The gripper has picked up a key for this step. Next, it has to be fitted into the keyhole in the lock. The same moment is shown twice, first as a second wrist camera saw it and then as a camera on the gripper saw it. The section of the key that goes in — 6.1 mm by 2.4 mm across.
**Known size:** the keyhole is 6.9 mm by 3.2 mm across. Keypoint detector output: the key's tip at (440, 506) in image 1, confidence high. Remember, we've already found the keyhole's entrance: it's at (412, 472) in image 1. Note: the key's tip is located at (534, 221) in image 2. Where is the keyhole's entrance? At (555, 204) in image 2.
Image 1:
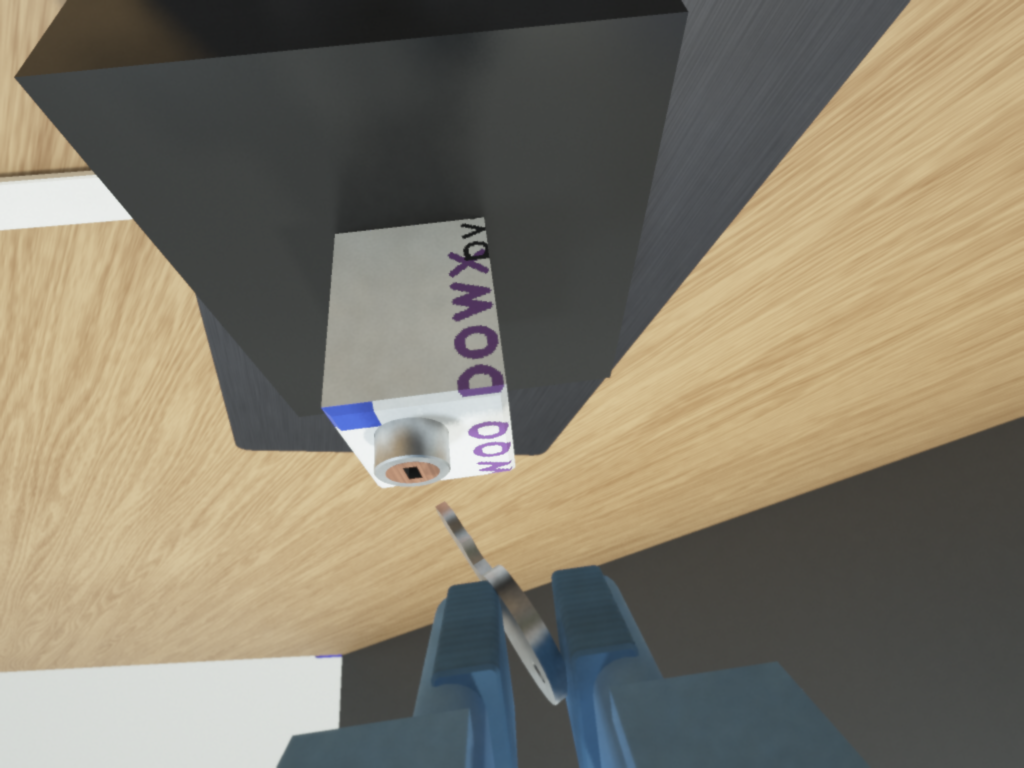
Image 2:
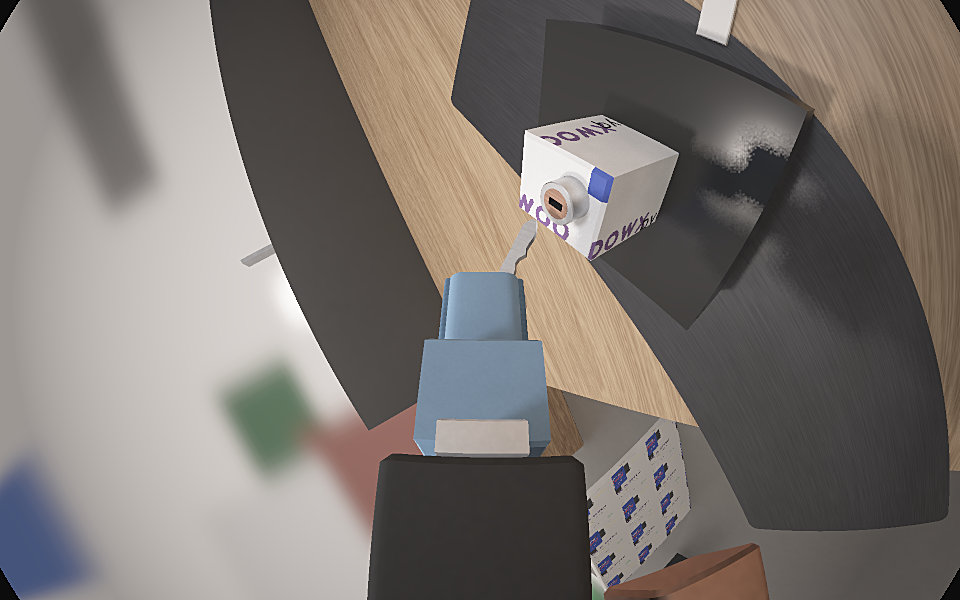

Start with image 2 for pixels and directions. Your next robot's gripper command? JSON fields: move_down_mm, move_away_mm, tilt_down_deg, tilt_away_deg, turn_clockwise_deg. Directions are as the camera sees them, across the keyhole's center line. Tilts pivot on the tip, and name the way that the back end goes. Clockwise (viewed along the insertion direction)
{"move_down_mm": -2.8, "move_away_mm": -5.2, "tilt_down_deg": -34, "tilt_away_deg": -4, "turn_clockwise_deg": 0}
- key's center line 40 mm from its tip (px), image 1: (540, 655)
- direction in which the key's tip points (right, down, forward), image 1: [-0.53, -0.46, 0.72]
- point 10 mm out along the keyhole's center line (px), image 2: (535, 212)
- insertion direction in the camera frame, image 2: [0.81, -0.45, 0.37]
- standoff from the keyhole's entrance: 8.1 mm
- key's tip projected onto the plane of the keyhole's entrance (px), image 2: (550, 214)
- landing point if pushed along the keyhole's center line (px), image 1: (439, 472)
